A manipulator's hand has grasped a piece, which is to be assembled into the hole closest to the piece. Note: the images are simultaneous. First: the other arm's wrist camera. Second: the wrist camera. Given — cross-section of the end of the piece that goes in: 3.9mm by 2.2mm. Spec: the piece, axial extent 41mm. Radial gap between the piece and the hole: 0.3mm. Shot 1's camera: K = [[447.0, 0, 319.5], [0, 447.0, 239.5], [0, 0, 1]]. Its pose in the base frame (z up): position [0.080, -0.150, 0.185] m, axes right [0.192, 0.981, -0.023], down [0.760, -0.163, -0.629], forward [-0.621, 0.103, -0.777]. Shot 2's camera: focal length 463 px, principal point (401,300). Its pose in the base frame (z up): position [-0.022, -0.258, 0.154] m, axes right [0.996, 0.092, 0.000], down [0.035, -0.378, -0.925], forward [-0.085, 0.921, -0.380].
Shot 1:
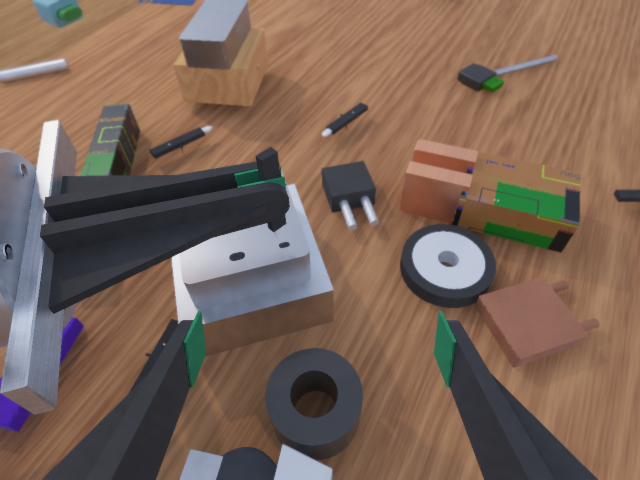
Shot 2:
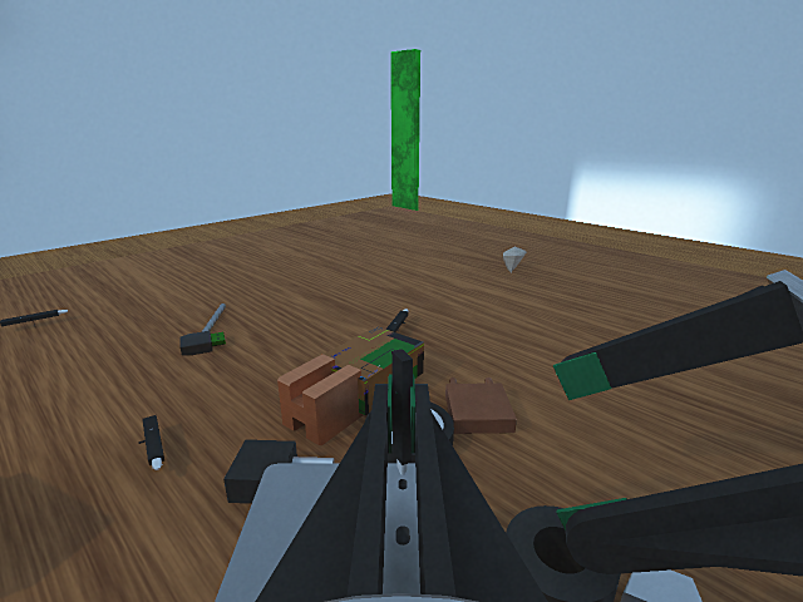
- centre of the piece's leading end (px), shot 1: (278,236)
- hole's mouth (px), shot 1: (284,245)
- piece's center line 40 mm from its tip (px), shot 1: (267,157)
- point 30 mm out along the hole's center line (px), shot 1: (276,191)
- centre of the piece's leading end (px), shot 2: (402,473)
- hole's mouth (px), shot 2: (402,484)
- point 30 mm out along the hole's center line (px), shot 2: (402,404)
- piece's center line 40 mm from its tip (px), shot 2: (402,359)
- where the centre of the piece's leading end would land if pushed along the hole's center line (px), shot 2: (402,488)
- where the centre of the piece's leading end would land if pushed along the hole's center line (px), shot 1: (280,245)
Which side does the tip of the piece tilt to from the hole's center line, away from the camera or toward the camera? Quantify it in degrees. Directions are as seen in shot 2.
0°
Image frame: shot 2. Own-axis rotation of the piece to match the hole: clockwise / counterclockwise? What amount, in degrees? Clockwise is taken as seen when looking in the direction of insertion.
clockwise, 27°
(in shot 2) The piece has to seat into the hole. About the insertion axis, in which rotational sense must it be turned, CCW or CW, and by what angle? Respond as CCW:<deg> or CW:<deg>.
CW:27
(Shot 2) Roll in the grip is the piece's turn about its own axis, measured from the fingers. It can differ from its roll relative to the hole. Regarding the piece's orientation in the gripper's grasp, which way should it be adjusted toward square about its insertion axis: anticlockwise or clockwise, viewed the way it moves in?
Clockwise
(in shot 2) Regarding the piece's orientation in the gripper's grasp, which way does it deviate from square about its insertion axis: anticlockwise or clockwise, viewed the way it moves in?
Anticlockwise
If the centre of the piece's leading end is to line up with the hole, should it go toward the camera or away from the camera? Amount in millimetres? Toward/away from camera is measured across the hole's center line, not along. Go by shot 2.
away, 1.6 mm
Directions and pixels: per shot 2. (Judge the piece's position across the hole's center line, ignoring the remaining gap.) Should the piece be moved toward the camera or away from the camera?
away from the camera
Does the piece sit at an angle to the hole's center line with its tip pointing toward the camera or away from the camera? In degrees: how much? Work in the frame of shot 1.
0°
